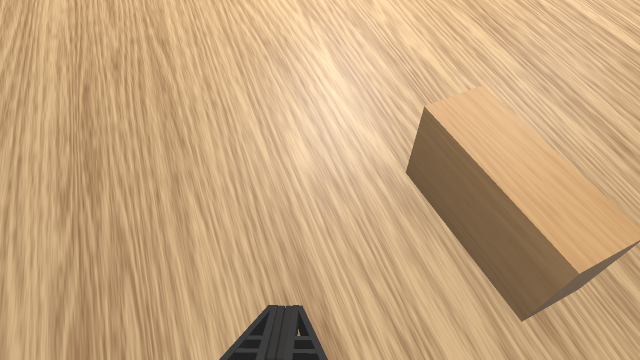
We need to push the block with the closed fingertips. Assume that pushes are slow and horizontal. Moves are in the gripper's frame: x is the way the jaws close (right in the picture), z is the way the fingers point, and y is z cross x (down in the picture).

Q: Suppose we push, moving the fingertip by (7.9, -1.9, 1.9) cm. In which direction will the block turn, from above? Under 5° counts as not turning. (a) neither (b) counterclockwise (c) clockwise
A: b

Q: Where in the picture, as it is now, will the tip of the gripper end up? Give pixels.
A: (514, 242)

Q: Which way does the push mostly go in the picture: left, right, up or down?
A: right

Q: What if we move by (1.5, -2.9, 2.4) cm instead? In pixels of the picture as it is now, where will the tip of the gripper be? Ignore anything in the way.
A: (332, 207)

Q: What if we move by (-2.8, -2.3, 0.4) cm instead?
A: (196, 238)

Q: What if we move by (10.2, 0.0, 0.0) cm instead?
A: (609, 317)
